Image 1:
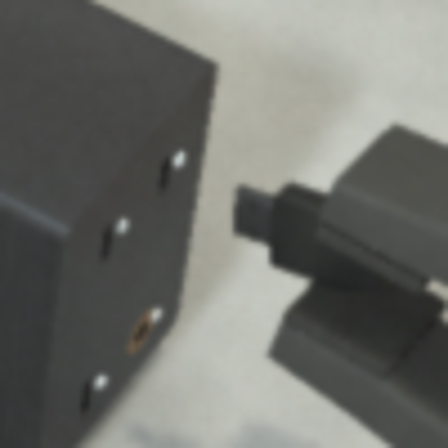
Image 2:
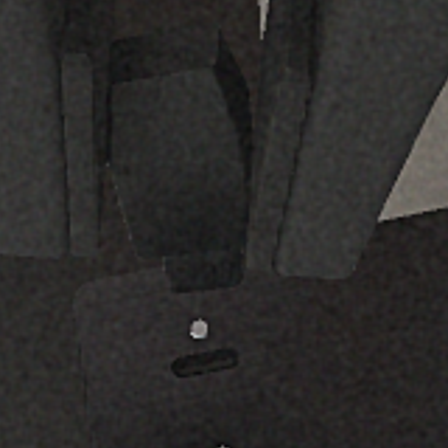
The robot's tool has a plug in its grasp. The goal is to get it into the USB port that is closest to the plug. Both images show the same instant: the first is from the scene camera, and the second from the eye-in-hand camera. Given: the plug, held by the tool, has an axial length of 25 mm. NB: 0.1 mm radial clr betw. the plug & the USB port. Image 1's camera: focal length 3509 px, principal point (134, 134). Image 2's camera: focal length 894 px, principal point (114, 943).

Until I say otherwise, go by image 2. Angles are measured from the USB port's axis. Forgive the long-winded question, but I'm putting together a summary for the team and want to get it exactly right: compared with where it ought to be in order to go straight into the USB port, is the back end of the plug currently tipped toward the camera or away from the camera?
Toward
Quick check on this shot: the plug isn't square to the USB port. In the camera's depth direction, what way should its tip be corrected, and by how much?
Toward the camera, 2°
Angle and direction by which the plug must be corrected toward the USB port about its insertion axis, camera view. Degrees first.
14° counterclockwise
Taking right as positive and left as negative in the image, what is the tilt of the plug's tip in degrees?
11°
